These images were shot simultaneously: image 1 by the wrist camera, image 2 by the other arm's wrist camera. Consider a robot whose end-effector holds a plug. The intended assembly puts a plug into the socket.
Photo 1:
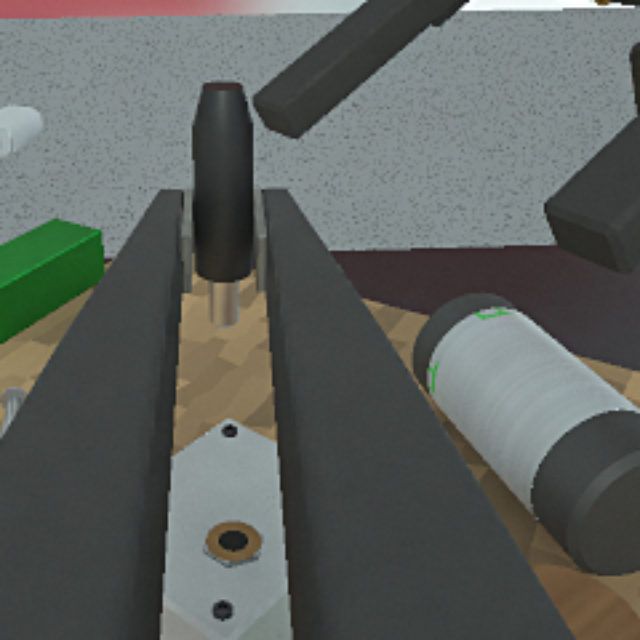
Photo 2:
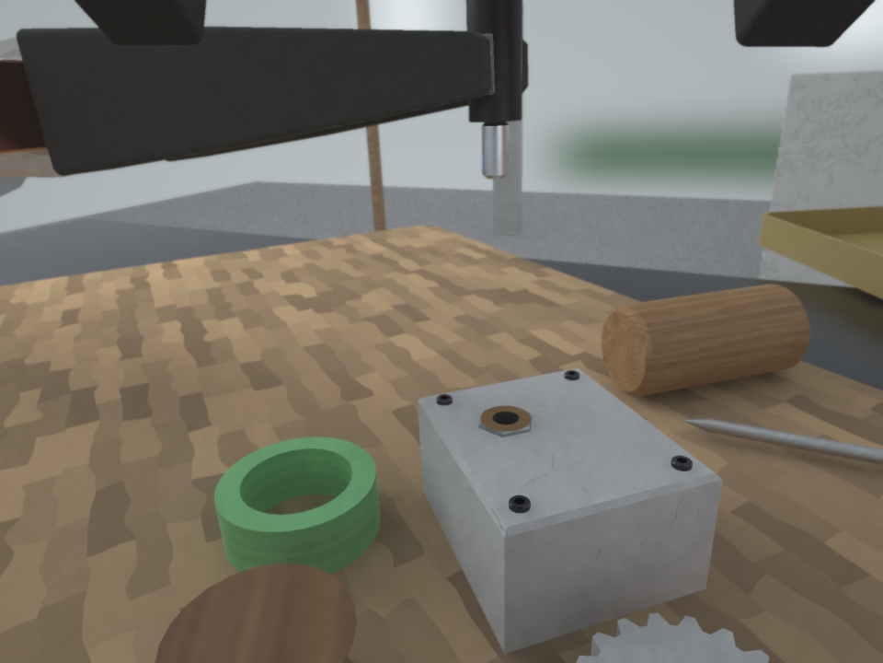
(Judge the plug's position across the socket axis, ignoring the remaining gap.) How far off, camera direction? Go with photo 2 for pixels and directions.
3 mm too far from the camera.
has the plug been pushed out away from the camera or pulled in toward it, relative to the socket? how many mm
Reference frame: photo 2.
pushed out away from the camera, 3 mm
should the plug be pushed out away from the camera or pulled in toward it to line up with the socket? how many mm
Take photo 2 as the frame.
pulled in toward the camera, 3 mm
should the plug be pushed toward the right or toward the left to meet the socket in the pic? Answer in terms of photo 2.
toward the right
